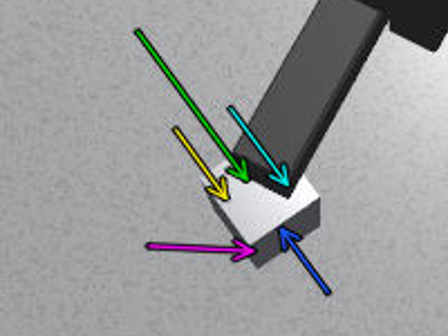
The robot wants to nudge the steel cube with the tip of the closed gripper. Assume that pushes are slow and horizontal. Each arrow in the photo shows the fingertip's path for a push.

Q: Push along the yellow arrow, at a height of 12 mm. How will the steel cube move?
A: It slides, and turns counterclockwise by about 25° (seen from above).
